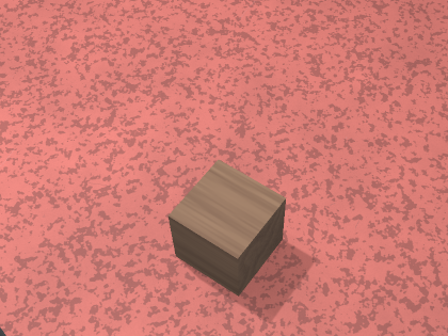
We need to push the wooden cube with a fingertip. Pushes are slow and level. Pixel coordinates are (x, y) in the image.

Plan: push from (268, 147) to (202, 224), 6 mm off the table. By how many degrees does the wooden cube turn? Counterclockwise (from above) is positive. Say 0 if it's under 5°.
46
